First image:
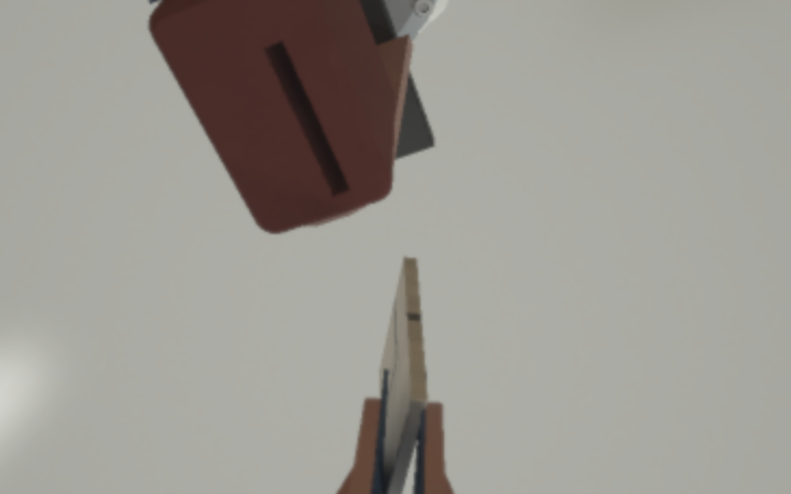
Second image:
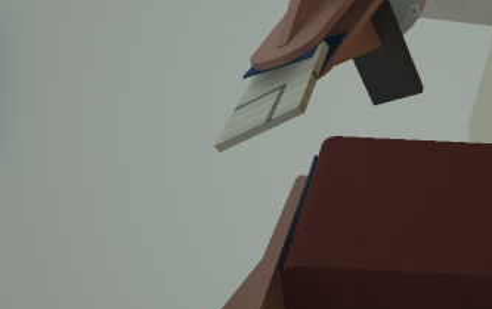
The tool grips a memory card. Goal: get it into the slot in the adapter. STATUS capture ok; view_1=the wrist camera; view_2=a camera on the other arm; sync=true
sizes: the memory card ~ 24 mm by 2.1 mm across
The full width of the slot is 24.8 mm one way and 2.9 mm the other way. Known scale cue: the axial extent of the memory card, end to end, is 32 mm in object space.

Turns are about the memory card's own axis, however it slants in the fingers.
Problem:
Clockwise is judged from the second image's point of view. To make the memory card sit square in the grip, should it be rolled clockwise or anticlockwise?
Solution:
clockwise
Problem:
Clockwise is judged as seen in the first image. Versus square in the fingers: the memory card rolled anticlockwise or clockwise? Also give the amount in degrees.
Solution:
clockwise, 7.5 degrees
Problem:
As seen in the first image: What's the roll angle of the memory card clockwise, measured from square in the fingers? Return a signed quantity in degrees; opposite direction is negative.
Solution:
+7.5
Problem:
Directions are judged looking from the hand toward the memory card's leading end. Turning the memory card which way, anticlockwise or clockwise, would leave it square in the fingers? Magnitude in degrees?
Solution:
anticlockwise, 7.5 degrees
